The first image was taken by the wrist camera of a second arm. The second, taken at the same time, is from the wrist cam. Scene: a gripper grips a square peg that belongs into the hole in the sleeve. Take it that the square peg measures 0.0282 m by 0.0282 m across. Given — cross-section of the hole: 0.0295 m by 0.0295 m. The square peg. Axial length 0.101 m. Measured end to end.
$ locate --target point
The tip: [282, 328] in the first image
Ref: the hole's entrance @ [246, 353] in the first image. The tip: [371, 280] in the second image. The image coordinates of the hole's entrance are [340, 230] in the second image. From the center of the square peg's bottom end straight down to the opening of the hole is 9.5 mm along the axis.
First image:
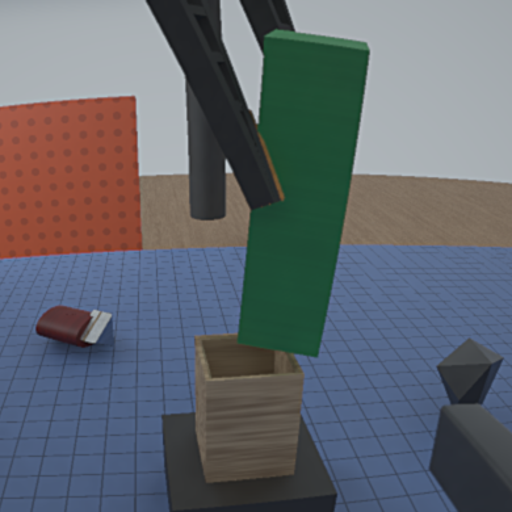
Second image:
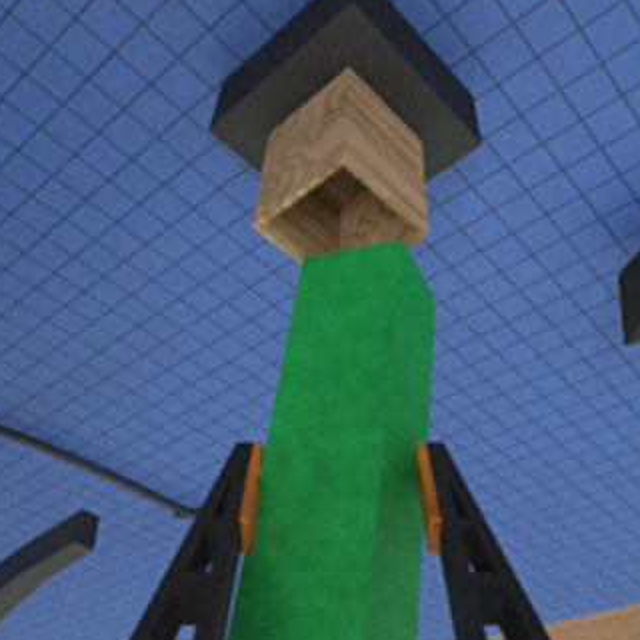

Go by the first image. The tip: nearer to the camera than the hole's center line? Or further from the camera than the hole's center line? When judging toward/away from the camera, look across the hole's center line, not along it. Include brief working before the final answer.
The first image: tip at [282, 328], hole at [246, 353]
The second image: tip at [371, 280], hole at [340, 230]
Let g be the gap along the axis, d the offset away from the first image's camera, and s the offset to the right in the first image
s ≈ 12.4 mm
In the first image it looks 9.6 mm out along the axis: 0.88 g + 0.47 d - 0.02 s = 9.6
In the second image it looks 9.0 mm across the axis (right is positive): 0.85 d + 0.52 s = 9.0
Solving: g = 9.6 mm, d = 3.0 mm
So: further
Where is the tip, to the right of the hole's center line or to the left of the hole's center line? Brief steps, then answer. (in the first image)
Tip at [282, 328], hole at [246, 353]
Gap along the axis ≈ 9.5 mm
Pushed straight in, it lands at [280, 351]
Its miss has a component of 33.9 px to the right
Scale that way ≈ 2.73 px/mm
Offset = 33.9 / 2.73 = 12.4 mm
So: right
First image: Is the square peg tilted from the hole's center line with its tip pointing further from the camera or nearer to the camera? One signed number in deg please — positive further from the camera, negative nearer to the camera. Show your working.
If it were straight, the square peg would be seen about 64° from end-on
It's seen about 56° from end-on
Its back end leans 64 - 56 = 8° nearer to the camera, so its tip points further from the camera
So: 8
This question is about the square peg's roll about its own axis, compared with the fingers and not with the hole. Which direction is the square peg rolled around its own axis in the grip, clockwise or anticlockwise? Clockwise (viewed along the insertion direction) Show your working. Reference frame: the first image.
Across its tip, its midline runs from [243, 321] to [320, 335]
Square in the fingers, that would run from [249, 313] to [316, 343]
So it's rolled about 23° anticlockwise
So: anticlockwise
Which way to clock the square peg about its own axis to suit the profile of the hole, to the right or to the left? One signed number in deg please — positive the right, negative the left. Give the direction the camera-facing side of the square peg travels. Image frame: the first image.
20
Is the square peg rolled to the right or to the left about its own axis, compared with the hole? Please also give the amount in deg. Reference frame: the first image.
left, 20°
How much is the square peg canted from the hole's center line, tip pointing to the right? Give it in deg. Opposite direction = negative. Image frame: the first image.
-4
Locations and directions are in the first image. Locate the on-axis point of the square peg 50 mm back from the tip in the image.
[300, 198]
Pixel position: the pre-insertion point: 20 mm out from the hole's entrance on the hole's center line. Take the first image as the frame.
[248, 303]
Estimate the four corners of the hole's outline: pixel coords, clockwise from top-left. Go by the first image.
[201, 337], [276, 333], [296, 370], [211, 376]
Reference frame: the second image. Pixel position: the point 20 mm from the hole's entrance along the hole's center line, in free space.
[337, 282]
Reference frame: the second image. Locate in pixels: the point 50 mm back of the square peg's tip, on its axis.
[350, 449]
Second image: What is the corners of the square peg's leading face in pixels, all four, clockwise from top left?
[302, 256], [402, 238], [435, 302], [343, 315]
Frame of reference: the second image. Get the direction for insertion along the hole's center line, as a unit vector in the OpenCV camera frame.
[0.03, -0.72, 0.69]
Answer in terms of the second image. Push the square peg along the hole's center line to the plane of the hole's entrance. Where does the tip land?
[371, 256]
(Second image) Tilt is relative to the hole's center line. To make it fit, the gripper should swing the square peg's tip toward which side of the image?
Left
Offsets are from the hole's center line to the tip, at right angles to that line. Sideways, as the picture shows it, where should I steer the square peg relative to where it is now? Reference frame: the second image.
Further left
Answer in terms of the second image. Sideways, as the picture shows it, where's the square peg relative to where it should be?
Too far right
